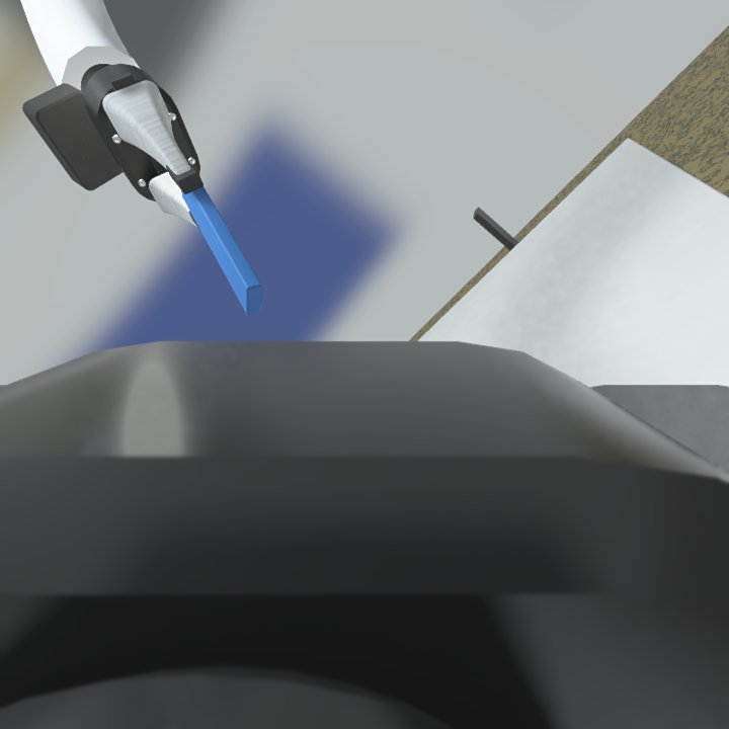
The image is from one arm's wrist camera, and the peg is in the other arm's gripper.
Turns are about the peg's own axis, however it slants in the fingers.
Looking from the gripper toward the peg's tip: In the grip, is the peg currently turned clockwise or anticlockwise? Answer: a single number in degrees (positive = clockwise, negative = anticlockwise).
-16
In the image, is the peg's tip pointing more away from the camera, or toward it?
Toward
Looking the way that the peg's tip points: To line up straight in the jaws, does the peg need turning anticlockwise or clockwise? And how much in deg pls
Clockwise, 16°
